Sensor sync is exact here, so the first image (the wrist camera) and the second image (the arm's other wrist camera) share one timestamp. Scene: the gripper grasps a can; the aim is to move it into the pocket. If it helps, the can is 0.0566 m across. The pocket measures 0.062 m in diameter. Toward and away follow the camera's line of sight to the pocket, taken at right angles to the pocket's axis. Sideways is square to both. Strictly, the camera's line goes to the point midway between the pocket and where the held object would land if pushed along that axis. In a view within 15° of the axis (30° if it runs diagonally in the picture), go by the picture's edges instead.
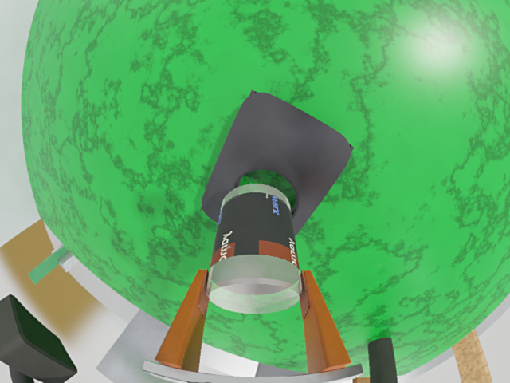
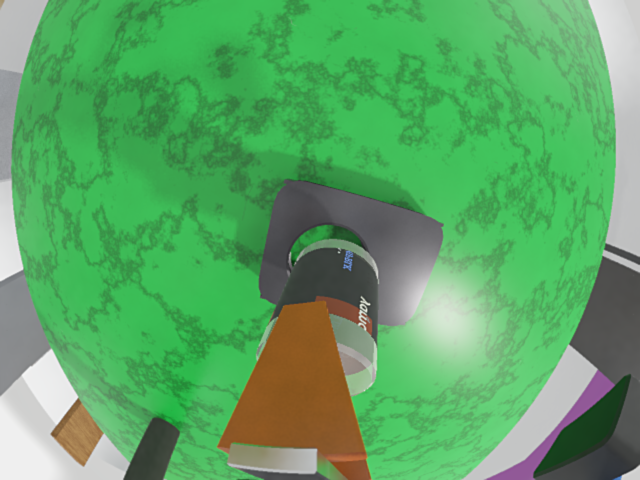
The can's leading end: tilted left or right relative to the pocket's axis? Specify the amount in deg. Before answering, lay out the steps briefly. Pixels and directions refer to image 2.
Leading end at [336, 273]
30 mm back along its center line: [329, 304]
If it were straight, that would be at [341, 293]
The difference has a component of 14.0 px left
At about 1.73 px/mm, that's 14.0 / 1.73 = 8.1 mm
Its back end leans asin(8.1 / 30) = 16° that way, so its leading end points right
Answer: Right, 16 degrees
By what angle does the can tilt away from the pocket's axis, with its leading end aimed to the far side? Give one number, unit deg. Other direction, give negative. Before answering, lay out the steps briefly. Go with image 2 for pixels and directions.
Leading end at [336, 273]
30 mm back along its center line: [329, 304]
If it were straight, that would be at [341, 293]
The difference has a component of 9.5 px to the far side
At about 1.5 px/mm, that's 9.5 / 1.5 = 6.3 mm
Its back end leans asin(6.3 / 30) = 12° that way, so its leading end points to the near side
Answer: -12
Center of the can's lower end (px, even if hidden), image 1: [255, 209]
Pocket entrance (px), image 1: [263, 201]
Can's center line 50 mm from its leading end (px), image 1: [254, 262]
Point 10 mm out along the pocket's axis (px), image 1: [261, 206]
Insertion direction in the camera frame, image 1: [0.24, -0.39, 0.89]
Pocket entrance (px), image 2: [328, 264]
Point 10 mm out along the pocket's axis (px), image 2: [329, 269]
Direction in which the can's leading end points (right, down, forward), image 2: [0.18, -0.50, 0.84]
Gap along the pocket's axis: 24.9 mm
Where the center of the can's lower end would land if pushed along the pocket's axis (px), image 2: [333, 261]
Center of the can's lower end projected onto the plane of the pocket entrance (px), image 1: [261, 197]
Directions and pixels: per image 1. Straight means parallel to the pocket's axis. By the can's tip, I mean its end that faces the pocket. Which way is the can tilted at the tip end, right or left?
Left
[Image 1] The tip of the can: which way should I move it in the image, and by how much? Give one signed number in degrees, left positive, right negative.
-17°
